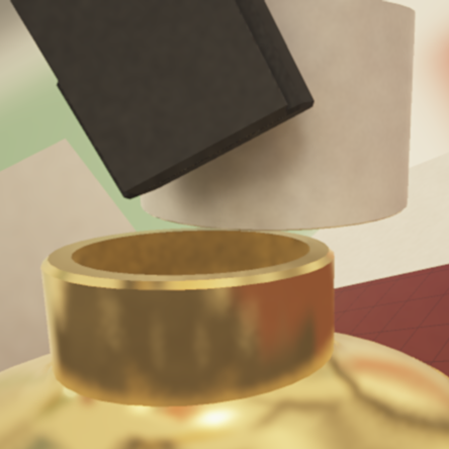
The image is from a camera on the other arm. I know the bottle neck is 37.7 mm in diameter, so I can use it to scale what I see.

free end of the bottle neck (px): (196, 248)
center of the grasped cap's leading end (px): (278, 201)
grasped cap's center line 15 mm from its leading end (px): (276, 110)
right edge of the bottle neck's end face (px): (327, 245)
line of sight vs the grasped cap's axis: 79°
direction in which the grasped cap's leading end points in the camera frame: [-0.02, 0.95, 0.30]
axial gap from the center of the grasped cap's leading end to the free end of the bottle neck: 4.1 mm
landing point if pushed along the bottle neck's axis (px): (278, 225)
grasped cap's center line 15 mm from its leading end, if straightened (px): (277, 110)

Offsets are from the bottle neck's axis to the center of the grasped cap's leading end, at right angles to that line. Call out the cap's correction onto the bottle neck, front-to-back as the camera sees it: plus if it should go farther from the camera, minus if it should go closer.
-19.7 mm

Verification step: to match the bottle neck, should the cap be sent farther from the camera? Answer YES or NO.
NO

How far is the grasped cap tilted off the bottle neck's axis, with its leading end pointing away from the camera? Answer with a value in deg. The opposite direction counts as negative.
4

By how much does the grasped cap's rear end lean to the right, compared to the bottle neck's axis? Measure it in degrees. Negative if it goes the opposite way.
-1
